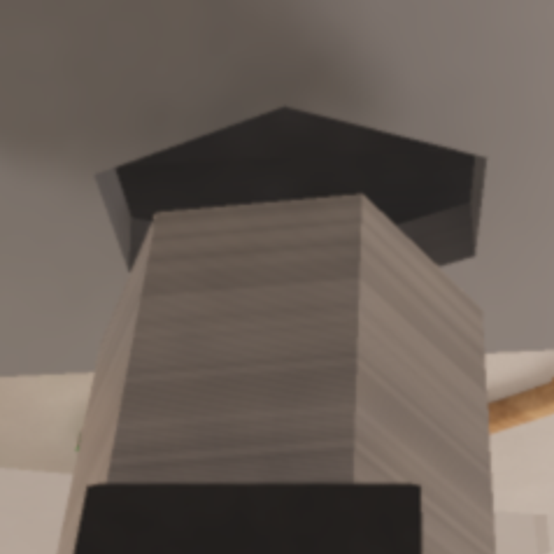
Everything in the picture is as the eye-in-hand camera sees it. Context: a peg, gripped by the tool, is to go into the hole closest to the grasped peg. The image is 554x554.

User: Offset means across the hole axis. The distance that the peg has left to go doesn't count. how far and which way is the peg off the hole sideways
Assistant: 1 mm left
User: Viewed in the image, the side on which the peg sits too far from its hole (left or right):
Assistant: Left
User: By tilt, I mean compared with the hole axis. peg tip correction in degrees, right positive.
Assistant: -4
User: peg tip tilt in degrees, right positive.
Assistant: 4
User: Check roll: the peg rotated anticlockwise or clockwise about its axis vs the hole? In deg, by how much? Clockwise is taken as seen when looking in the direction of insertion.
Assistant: 23 degrees clockwise
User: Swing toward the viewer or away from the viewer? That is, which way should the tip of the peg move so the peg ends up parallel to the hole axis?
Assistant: Toward
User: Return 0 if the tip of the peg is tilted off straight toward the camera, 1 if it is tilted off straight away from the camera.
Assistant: 1
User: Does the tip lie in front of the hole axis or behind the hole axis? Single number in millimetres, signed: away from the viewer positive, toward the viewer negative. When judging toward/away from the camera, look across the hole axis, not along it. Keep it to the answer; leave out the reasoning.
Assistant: -2
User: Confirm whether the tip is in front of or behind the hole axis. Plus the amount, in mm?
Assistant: 2 mm in front
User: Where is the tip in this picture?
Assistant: (289, 325)
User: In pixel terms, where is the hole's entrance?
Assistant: (297, 218)
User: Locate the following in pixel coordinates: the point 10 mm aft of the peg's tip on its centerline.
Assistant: (283, 410)
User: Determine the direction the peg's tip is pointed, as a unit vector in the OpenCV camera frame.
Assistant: [0.00, -0.65, 0.76]
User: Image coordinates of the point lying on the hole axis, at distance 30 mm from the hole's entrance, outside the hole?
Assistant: (304, 523)
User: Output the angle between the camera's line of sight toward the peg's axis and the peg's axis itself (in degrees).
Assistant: 48
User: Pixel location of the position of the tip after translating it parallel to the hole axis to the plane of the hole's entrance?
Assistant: (287, 210)
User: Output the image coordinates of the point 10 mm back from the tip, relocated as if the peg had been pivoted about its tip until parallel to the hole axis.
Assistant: (291, 429)
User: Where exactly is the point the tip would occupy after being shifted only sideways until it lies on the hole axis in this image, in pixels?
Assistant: (300, 332)
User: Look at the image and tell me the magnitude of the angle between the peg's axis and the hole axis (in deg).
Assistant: 19
